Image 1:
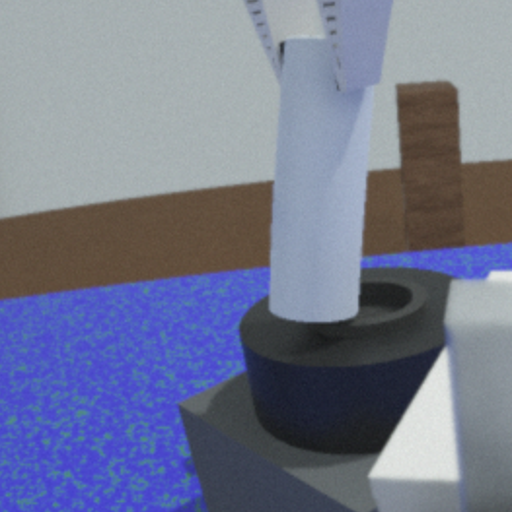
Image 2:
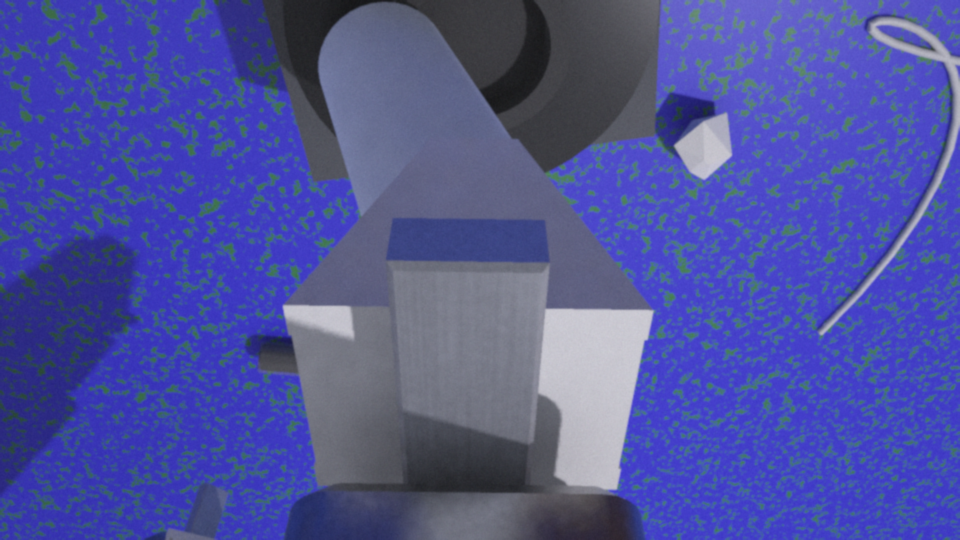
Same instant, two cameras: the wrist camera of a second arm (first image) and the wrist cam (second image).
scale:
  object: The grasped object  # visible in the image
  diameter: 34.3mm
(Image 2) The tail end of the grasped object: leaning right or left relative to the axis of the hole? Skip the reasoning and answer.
Right
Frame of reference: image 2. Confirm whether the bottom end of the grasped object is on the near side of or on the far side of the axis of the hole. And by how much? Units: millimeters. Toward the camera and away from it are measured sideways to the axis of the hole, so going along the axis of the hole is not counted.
0.2 mm to the far side
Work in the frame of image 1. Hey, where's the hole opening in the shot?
(365, 299)
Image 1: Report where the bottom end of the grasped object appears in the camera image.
(313, 309)
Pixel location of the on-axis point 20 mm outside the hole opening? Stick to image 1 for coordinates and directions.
(360, 253)
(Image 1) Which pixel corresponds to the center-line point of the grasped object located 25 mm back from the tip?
(316, 245)
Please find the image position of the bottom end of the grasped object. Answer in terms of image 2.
(384, 67)
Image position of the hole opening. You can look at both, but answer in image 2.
(478, 51)
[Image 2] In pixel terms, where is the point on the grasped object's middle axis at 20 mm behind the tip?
(399, 99)
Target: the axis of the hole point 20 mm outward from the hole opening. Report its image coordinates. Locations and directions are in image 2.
(485, 83)
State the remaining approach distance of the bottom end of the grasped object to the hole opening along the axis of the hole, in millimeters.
4.7 mm
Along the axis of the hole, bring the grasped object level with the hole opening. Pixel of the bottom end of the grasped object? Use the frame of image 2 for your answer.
(384, 60)
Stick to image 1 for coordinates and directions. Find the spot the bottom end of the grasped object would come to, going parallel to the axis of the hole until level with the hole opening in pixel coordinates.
(315, 320)
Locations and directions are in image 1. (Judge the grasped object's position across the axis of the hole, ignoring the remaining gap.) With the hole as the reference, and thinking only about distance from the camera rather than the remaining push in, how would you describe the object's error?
Closer to the camera than the target
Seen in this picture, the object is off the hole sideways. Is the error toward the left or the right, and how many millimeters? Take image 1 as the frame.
Toward the left, 20.7 mm
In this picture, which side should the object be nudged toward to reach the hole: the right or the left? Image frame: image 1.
It should be nudged toward the right.
